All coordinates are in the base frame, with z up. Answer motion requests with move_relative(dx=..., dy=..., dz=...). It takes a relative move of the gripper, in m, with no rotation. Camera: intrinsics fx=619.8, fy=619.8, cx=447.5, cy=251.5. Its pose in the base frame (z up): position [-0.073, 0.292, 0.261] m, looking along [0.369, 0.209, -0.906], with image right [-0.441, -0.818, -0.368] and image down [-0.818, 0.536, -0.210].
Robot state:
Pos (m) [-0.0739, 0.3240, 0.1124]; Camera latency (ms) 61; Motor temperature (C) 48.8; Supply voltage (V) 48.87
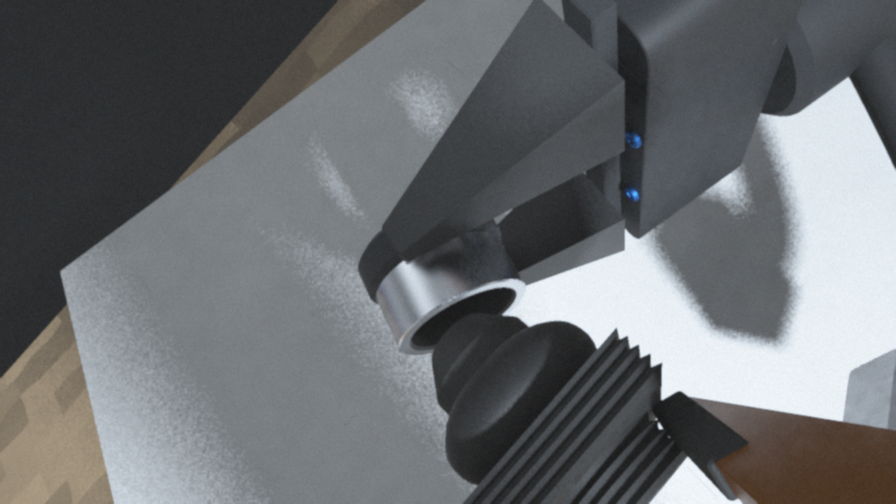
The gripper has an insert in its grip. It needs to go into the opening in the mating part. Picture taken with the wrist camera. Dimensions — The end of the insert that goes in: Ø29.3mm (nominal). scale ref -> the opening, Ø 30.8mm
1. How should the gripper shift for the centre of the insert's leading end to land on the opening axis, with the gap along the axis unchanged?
move_relative(dx=-0.0004, dy=-0.0016, dz=-0.0097)
